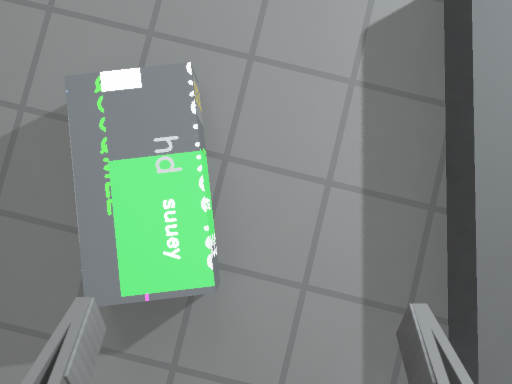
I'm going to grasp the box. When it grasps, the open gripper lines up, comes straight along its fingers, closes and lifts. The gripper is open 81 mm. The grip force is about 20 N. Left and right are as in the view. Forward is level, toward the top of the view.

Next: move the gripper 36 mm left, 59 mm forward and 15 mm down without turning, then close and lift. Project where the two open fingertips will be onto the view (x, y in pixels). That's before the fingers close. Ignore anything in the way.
(6, 110) and (266, 116)

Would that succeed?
No

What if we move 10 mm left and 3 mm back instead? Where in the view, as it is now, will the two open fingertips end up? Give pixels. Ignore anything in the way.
(64, 323) and (366, 329)

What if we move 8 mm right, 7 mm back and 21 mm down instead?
(148, 322) and (404, 327)

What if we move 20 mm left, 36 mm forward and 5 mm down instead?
(38, 179) and (322, 185)

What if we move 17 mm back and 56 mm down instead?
(150, 325) and (354, 329)
